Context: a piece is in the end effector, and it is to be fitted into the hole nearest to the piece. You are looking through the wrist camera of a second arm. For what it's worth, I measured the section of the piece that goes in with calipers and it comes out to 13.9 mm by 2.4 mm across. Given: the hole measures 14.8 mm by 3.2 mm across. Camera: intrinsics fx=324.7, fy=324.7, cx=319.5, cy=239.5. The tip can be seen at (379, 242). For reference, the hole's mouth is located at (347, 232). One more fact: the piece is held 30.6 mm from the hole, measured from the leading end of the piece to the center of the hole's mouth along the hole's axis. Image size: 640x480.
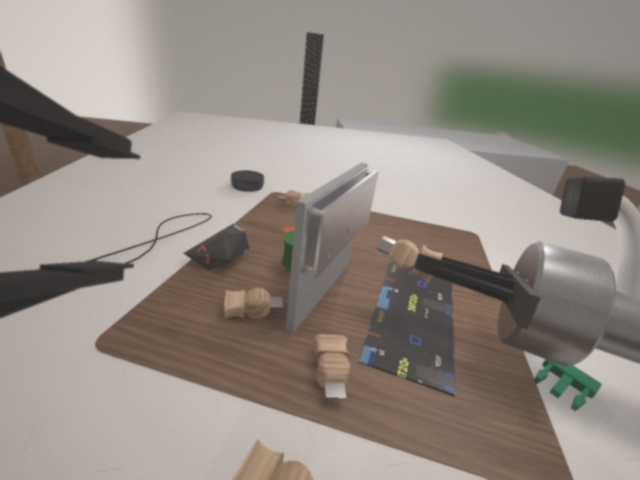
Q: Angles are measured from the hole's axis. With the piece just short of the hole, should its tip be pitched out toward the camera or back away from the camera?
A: Back away from the camera
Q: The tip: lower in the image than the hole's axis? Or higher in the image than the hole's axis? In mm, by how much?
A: 0.2 mm higher
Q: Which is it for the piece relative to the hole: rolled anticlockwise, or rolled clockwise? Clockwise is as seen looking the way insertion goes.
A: Clockwise
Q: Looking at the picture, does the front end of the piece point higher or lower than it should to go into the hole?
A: higher
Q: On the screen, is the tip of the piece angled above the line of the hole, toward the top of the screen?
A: Yes
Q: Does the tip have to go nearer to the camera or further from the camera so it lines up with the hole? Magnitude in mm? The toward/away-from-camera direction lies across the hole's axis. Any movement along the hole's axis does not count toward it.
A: Can't tell exactly from this view: probably between 13.0 mm nearer and 2.0 mm further. I'd look again from closer, or from another side.
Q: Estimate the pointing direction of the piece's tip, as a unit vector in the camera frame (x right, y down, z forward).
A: [-0.88, -0.42, 0.21]
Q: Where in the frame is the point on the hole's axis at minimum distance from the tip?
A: (379, 242)
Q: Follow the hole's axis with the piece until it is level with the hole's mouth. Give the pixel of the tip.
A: (347, 232)
